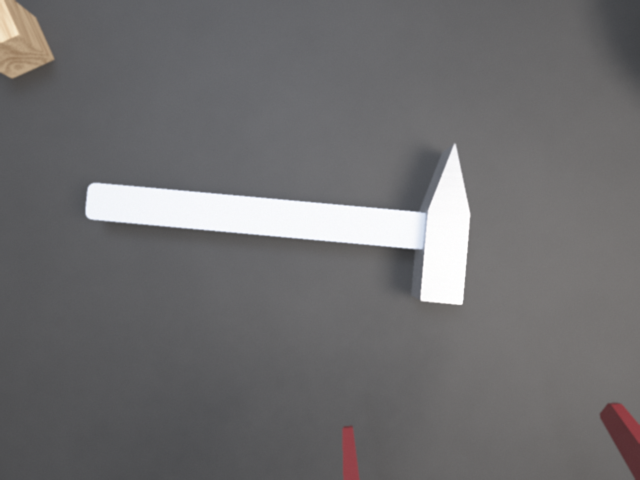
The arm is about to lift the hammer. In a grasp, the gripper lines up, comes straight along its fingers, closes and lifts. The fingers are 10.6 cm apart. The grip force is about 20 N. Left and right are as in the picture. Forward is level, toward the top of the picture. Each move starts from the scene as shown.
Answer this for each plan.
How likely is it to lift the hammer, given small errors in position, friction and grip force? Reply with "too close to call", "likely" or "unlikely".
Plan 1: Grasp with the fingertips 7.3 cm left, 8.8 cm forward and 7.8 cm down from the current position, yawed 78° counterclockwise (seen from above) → too close to call
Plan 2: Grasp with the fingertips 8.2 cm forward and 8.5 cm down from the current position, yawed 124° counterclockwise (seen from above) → likely
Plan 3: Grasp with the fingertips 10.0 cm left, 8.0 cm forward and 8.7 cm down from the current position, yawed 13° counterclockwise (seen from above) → unlikely
